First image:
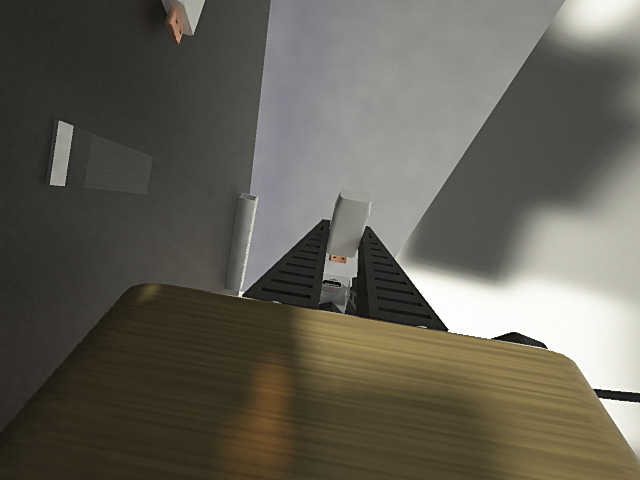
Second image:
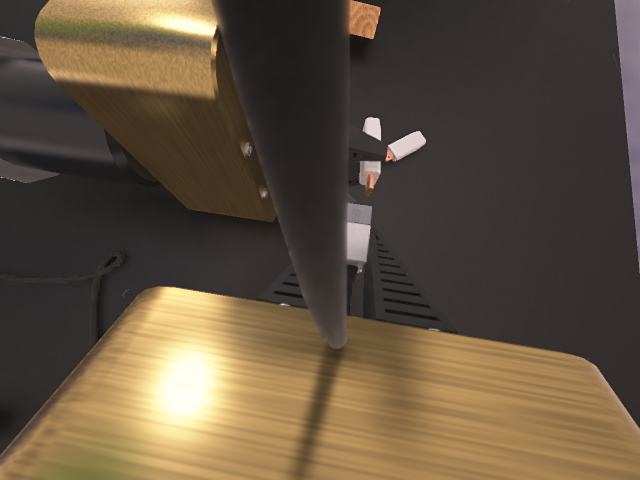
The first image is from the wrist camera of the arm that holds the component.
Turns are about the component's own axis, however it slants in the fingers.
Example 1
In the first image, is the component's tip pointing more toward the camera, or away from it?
away
